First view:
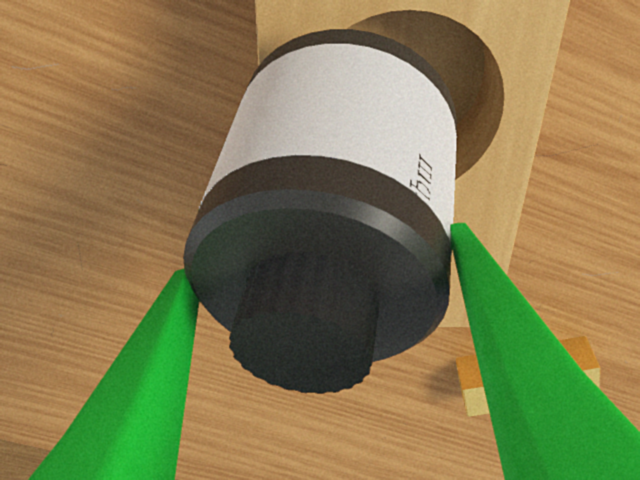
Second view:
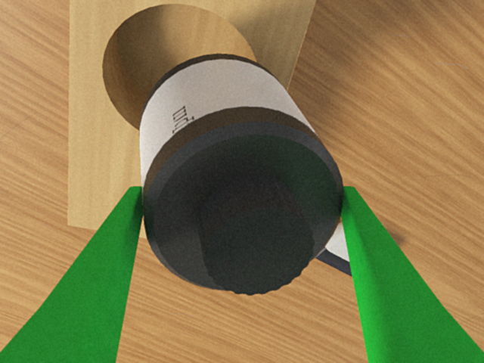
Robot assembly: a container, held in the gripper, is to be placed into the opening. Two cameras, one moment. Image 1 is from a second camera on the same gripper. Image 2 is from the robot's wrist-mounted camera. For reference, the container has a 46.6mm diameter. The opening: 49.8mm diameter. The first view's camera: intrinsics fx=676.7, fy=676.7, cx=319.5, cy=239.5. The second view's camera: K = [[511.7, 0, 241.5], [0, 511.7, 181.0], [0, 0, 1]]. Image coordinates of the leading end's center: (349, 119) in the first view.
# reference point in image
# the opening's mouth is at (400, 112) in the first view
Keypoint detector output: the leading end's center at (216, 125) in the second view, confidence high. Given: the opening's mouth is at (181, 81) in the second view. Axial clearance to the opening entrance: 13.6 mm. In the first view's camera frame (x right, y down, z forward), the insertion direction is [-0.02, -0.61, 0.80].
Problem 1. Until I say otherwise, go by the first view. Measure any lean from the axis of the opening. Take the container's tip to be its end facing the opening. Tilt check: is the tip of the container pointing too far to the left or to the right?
right
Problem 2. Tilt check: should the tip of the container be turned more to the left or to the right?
left
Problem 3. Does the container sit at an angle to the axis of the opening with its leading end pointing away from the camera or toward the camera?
toward
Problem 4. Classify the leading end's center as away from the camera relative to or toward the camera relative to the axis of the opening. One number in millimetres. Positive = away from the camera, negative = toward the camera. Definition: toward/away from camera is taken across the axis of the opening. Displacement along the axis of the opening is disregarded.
-7.8
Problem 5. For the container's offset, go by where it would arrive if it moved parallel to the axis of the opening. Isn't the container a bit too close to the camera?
Yes
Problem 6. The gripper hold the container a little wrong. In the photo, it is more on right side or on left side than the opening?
Left side
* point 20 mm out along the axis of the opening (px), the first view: (410, 154)
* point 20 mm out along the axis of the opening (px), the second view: (173, 114)
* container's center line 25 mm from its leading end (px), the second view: (230, 165)
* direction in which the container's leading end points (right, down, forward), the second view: [-0.19, -0.51, 0.84]
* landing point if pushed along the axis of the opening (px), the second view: (218, 103)
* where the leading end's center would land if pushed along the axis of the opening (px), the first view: (346, 93)
